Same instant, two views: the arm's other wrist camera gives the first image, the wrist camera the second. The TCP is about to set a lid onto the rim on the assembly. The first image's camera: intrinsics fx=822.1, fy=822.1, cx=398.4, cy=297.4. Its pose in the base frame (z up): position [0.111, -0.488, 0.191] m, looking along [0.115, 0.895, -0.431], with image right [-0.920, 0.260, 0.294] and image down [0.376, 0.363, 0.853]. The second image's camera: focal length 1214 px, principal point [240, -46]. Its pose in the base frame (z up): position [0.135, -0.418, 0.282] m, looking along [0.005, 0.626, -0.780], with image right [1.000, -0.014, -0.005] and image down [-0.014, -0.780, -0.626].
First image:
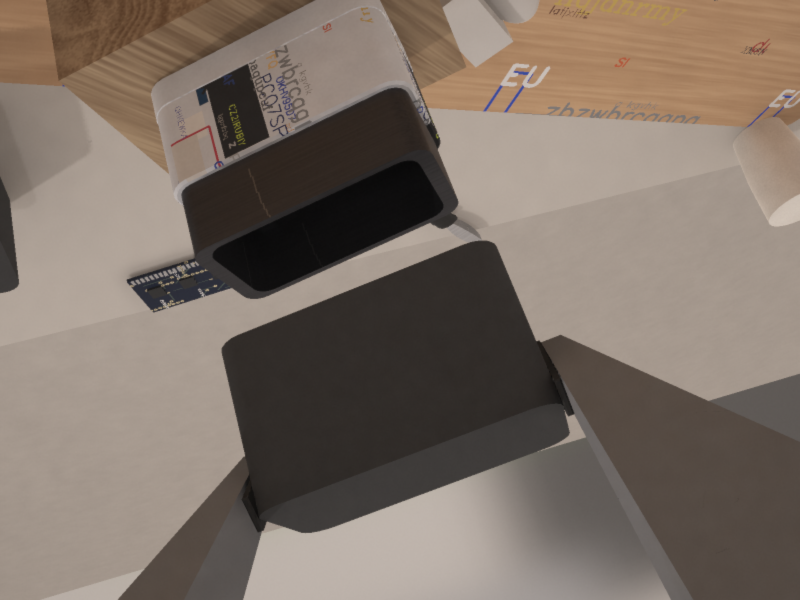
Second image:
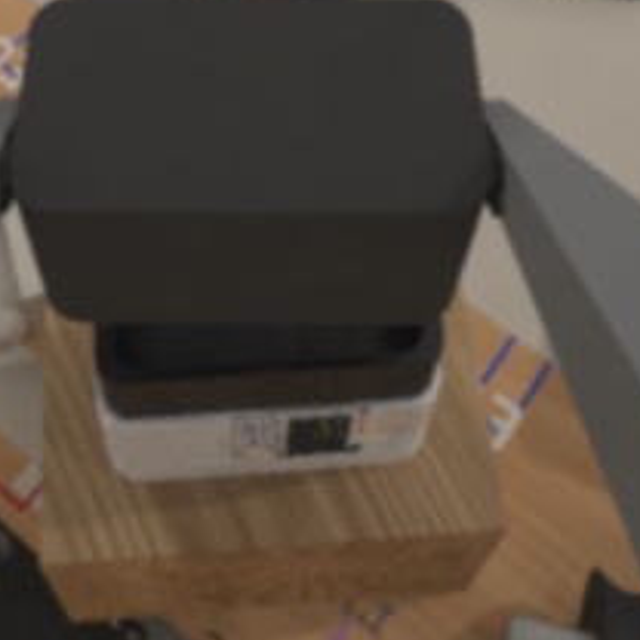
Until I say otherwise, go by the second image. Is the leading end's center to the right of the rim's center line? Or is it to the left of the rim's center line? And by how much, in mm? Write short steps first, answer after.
Leading end at [249, 219], rim at [265, 284]
Gap along the axis ≈ 23.1 mm
Pushed straight on, it lands at [249, 284]
Its miss has a component of 15.6 px to the left
Scale that way ≈ 6.26 px/mm
Offset = 15.6 / 6.26 = 2.5 mm
So: Left, 2.5 mm
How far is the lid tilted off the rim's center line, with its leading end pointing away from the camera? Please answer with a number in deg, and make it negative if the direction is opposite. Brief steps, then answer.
Leading end at [249, 219]
30 mm back along its center line: [250, 111]
If it were straight, that would be at [250, 111]
The difference has a component of 0.0 px nearer to the camera
At about 6.83 px/mm, that's 0.0 / 6.83 = 0.0 mm
Its tail end leans asin(0.0 / 30) = 0° that way
So: 0
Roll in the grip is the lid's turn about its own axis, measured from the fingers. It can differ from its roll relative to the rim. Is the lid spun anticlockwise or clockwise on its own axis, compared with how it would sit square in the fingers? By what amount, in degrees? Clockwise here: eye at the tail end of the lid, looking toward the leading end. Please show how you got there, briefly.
Across its leading end, its midline runs from [52, 218] to [447, 220]
Square in the fingers, that would run from [52, 218] to [447, 220]
So it's rolled about 0°
So: 0 degrees
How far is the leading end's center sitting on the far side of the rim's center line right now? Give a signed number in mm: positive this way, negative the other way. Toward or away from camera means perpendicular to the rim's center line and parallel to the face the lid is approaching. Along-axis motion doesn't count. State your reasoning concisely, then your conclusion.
The second image: leading end at [249, 219], rim at [265, 284]
The first image: leading end at [371, 318], rim at [331, 231]
Let g be the gap along the axis, d the offset away from the second image's camera, and s the offset to the right in the second image
s ≈ -2.5 mm
In the second image it looks 9.0 mm out along the axis: 0.4 g + 0.92 d + 0.01 s = 9.0
In the first image it looks 19.4 mm out along the axis: 0.85 g + 0.52 d + 0.08 s = 19.4
Solving: g = 23.2 mm, d = -0.3 mm
So: -0.3
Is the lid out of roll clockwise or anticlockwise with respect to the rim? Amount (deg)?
Clockwise, 4 degrees
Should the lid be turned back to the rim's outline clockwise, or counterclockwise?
counterclockwise
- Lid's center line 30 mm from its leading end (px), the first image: [416, 456]
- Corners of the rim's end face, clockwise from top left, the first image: [187, 256], [426, 143], [462, 208], [252, 303]
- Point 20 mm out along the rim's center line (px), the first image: [356, 310]
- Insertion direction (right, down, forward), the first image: [-0.29, -0.85, 0.43]
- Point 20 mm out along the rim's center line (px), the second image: [266, 228]
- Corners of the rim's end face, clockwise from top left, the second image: [94, 213], [419, 192], [450, 360], [93, 386]
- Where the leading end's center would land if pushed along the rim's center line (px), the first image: [341, 226]
